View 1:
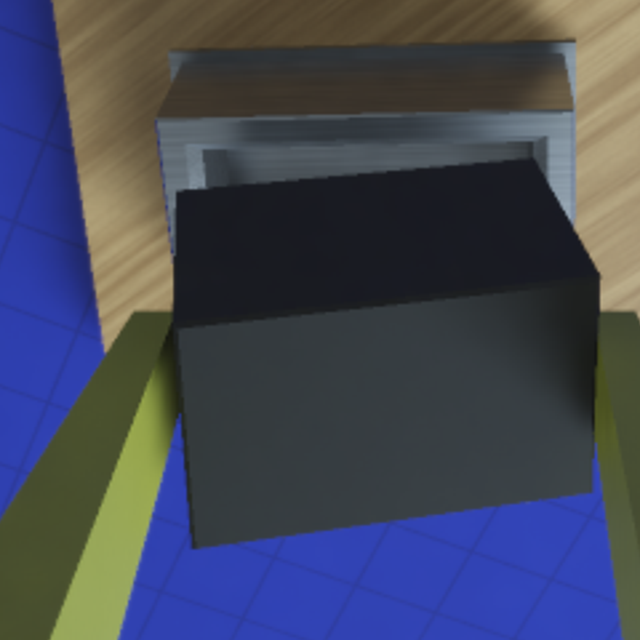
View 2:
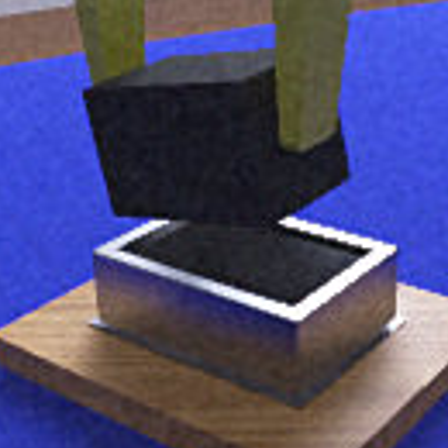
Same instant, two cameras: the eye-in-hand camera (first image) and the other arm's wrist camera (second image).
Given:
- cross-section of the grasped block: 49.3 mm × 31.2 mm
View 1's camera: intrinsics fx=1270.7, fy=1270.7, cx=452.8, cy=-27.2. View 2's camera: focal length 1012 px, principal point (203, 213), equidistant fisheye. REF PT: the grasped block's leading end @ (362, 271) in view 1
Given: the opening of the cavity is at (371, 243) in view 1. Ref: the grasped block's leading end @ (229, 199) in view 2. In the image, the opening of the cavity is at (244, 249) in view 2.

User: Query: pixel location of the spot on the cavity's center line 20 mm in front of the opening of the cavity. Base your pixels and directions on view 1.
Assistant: (363, 322)

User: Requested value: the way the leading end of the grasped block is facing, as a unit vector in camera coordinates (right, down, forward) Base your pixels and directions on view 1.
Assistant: [-0.19, -0.31, 0.93]

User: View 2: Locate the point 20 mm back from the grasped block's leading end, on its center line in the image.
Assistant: (212, 118)

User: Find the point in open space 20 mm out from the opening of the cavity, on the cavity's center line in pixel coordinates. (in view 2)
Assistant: (242, 173)

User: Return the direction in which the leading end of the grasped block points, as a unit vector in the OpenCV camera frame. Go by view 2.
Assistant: [0.21, 0.93, 0.30]

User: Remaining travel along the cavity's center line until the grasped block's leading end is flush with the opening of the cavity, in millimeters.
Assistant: 15 mm

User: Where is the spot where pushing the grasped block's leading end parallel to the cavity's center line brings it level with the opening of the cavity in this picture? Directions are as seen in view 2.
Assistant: (231, 257)

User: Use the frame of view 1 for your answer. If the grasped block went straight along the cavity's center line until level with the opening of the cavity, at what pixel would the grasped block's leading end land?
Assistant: (368, 213)

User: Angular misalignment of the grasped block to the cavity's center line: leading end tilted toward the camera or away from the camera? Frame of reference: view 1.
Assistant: Away

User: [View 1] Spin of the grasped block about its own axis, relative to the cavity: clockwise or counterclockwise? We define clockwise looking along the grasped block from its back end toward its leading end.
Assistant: Clockwise

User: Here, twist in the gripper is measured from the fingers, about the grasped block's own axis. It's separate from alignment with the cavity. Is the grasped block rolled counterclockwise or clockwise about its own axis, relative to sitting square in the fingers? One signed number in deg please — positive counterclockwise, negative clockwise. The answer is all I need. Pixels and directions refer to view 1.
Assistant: 0

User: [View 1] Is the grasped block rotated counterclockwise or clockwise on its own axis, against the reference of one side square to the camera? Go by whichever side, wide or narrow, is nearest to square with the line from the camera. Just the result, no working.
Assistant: Clockwise

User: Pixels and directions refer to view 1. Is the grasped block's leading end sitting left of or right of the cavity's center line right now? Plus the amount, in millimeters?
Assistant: 1 mm left

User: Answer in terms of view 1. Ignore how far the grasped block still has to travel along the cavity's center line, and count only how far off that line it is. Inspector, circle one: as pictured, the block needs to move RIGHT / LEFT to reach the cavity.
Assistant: Right

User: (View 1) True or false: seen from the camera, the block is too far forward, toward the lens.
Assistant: True

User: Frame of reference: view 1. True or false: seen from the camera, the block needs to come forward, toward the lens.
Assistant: False

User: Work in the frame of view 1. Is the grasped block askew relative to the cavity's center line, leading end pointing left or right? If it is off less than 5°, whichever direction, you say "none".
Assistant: Left
